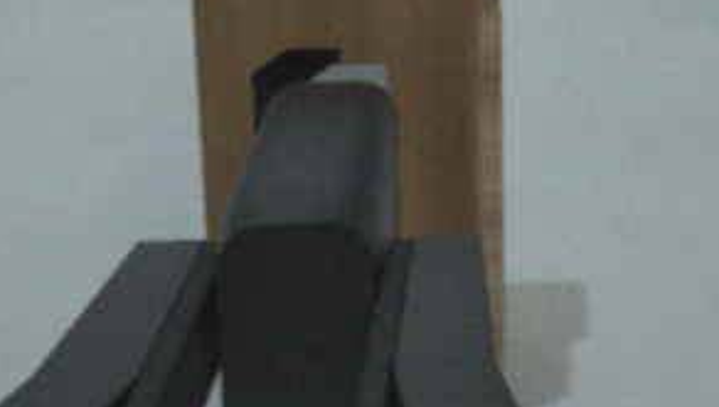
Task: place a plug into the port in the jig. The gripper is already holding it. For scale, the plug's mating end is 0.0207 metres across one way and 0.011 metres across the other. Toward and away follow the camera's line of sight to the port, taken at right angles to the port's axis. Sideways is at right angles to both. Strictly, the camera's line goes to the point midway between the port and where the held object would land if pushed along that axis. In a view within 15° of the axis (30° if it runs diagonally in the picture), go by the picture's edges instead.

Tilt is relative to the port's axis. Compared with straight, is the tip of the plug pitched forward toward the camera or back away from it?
The tip is pitched back away from the camera.
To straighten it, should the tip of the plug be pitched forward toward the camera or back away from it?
The tip should be pitched forward toward the camera.
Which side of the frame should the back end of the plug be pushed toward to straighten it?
Left
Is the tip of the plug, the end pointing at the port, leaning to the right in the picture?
No
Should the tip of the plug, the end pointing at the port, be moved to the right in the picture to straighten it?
Yes
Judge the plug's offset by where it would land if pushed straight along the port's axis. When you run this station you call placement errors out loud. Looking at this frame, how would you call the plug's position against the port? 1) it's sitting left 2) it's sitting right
2
